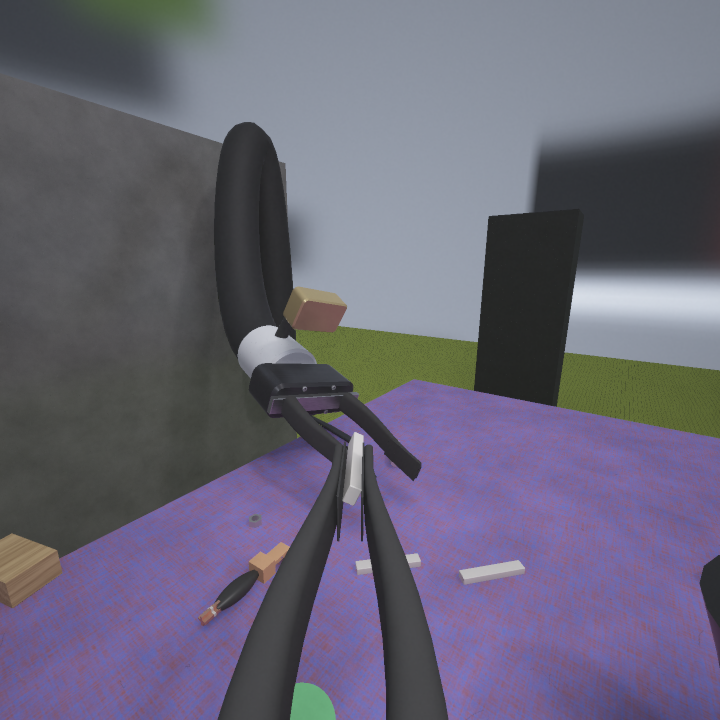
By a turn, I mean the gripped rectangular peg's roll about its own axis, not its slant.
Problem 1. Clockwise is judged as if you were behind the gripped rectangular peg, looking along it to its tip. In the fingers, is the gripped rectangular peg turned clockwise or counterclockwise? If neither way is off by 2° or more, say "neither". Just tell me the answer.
Clockwise

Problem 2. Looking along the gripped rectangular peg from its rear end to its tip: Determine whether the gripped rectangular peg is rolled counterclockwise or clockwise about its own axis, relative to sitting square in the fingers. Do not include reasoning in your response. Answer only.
Clockwise

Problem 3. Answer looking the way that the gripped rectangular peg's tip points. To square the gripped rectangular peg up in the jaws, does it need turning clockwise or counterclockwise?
Counterclockwise

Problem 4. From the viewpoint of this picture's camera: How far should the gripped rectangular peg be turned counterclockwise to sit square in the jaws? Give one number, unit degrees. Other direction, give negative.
+24.3
